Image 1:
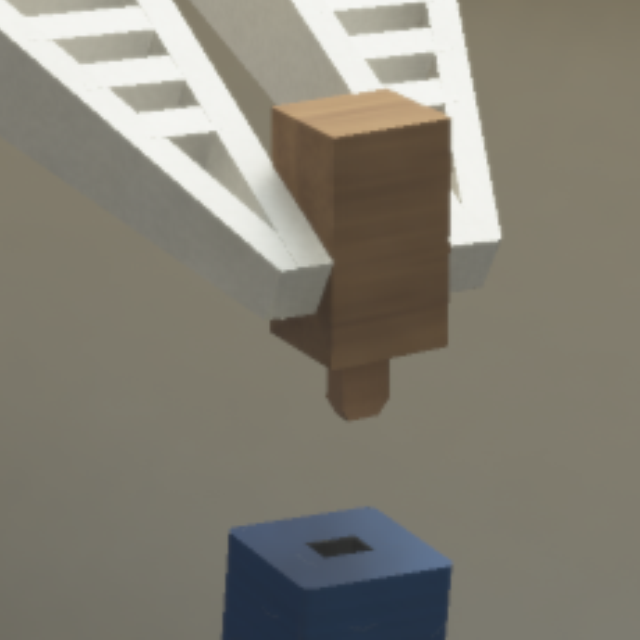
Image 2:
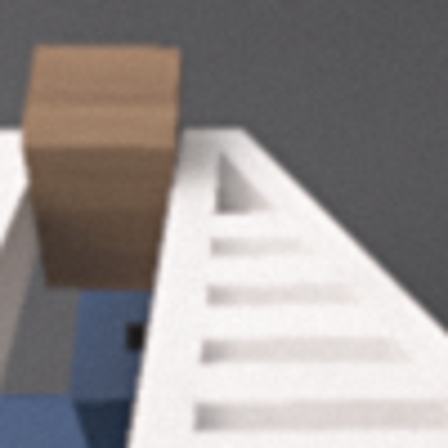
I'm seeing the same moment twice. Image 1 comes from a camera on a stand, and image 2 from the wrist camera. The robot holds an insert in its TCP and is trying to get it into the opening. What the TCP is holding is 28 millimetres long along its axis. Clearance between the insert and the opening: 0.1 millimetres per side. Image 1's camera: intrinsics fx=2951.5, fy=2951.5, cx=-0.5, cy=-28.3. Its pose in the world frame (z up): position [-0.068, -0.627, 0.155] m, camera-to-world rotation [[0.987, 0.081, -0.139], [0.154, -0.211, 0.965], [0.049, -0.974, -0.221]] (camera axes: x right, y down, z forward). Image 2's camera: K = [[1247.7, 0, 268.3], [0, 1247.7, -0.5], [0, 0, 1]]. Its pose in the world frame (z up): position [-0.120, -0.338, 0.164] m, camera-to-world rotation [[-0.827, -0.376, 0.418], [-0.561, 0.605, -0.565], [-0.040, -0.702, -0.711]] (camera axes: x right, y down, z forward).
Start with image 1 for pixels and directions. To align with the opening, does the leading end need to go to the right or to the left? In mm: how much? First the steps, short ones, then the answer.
Leading end at (357, 414), opening at (339, 546)
Gap along the axis ≈ 11.8 mm
Pushed straight in, it lands at (347, 539)
Its miss has a component of 7.0 px to the right
Scale that way ≈ 11.44 px/mm
Offset = 7.0 / 11.44 = 0.6 mm
Answer: 0.6 mm left
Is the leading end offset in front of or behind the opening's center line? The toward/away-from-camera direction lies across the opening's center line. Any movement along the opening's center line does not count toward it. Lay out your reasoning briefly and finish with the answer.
Image 1: leading end at (357, 414), opening at (339, 546)
Image 2: leading end at (121, 283), opening at (150, 336)
Let g be the gap along the axis, d the offset away from image 1's camera, and s the offset to the right in image 1
s ≈ 0.6 mm
In image 1 it looks 11.4 mm out along the axis: 0.92 g + 0.39 d = 11.4
In image 2 it looks 5.4 mm out along the axis: 0.51 g - 0.58 d + 0.64 s = 5.4
Solving: g = 11.7 mm, d = 1.6 mm
Answer: Behind
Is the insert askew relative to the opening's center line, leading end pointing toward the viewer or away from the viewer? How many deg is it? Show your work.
If it were straight, the insert would be seen about 69° from end-on
It's seen about 67° from end-on
Its tail end leans 69 - 67 = 2° toward the viewer, so its leading end points away from the viewer
Answer: 2 degrees away
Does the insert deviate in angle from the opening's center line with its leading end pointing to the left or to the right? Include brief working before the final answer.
Leading end at (357, 414)
20 mm back along its center line: (360, 197)
If it were straight, that would be at (375, 196)
The difference has a component of 14.5 px to the left
At about 11.73 px/mm, that's 14.5 / 11.73 = 1.2 mm
Its tail end leans asin(1.2 / 20) = 3° that way, so its leading end points to the right
Answer: Right
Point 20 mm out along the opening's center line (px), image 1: (357, 331)
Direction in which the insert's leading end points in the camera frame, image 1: [0.02, 0.97, 0.25]
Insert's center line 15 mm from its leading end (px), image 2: (112, 189)
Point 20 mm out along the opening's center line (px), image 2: (126, 223)
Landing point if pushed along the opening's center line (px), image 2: (136, 345)
